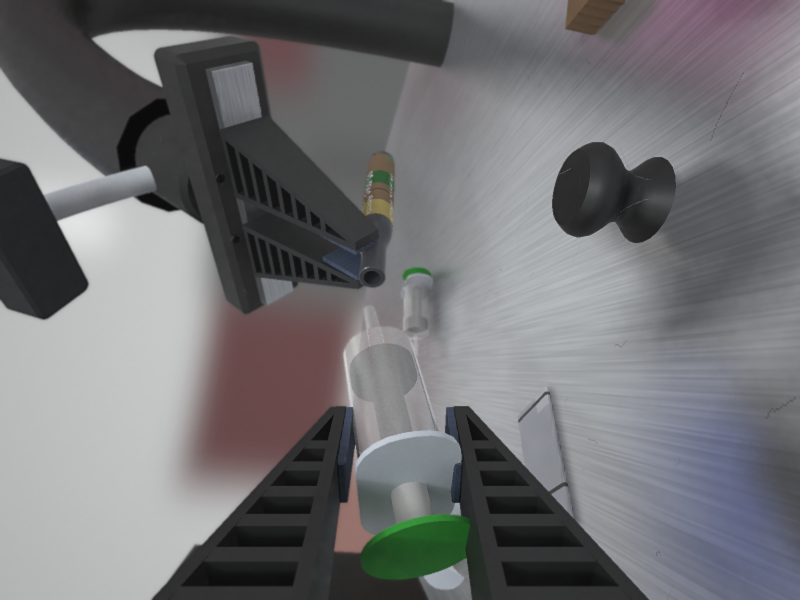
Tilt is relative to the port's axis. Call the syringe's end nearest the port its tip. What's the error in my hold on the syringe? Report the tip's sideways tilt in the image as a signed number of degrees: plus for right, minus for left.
-11°

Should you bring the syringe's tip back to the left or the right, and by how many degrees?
The right, 11°

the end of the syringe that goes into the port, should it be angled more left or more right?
right
